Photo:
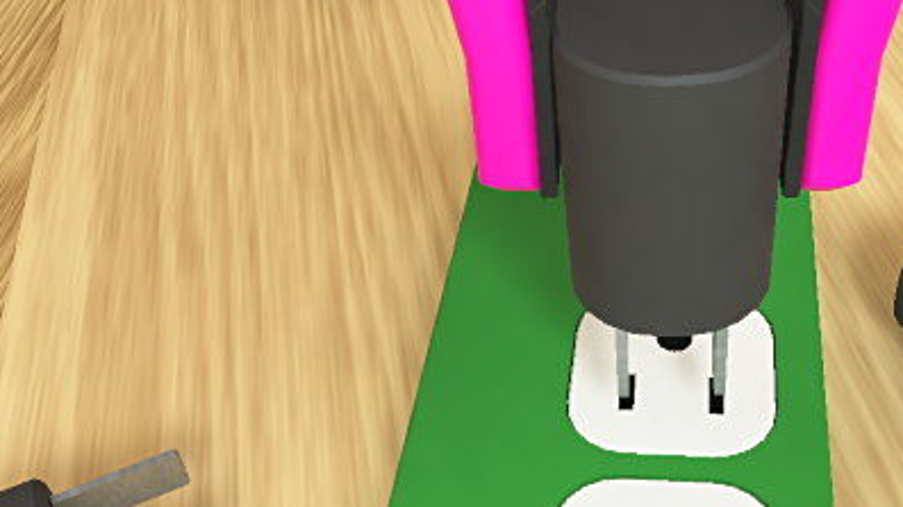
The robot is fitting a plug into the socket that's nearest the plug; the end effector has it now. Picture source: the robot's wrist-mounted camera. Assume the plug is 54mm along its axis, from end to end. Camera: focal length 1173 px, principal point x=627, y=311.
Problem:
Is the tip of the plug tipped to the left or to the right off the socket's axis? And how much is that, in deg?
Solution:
Right, 1°
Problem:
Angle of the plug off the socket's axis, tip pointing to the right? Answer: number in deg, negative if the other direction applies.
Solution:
1
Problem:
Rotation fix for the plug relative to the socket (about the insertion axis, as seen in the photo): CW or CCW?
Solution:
CW
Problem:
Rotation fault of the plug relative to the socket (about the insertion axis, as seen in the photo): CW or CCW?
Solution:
CCW
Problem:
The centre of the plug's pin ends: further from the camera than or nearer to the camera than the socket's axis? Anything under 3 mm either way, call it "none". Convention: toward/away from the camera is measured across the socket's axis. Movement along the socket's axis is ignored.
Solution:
Nearer
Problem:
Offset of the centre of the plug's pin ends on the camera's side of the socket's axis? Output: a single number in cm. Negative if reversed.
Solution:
0.51
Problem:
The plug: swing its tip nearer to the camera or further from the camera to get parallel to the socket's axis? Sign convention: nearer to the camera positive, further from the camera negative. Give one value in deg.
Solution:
1
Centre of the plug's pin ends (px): x=669, y=351
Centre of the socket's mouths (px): x=673, y=367
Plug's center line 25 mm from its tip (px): x=670, y=213
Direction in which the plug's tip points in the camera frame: [0.02, 0.70, 0.72]
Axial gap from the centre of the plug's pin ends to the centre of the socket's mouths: 0.86 cm
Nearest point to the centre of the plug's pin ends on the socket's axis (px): x=674, y=325
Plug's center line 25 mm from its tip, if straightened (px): x=674, y=210
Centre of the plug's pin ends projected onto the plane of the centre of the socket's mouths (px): x=668, y=393
